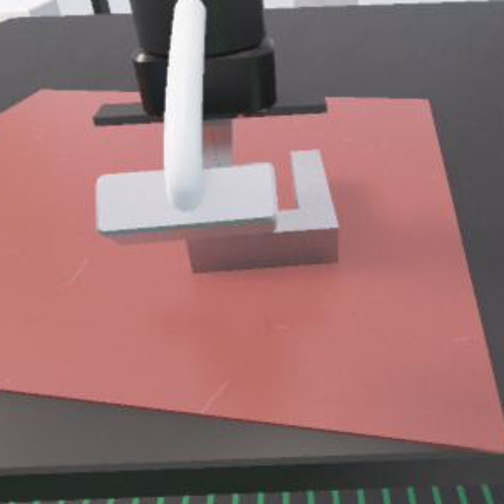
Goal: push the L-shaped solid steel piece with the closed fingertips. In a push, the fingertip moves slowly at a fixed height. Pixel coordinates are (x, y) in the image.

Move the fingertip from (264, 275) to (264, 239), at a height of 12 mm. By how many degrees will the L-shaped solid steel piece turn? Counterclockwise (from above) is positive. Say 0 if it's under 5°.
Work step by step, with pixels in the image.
In the image, it goes mostly up.
The center of mass is at (287, 216).
The push's line passes left of the center of mass.
Pushing up, left of the center of mass, turns it clockwise.
Answer: -7
